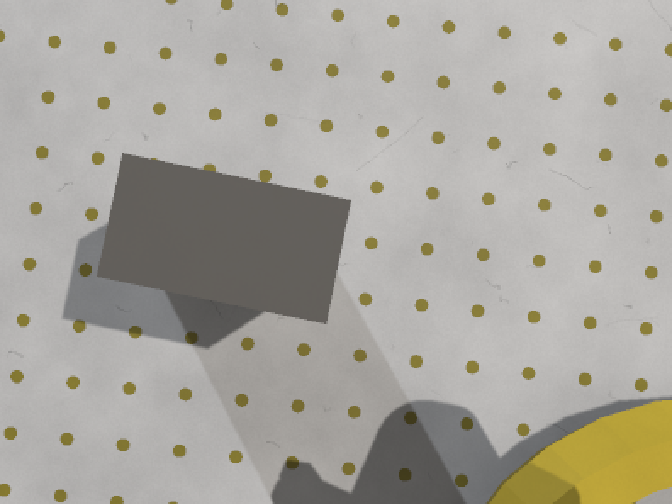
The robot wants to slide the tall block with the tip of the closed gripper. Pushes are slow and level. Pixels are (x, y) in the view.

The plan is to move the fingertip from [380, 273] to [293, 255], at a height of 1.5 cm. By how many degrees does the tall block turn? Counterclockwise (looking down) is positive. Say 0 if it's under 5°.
0
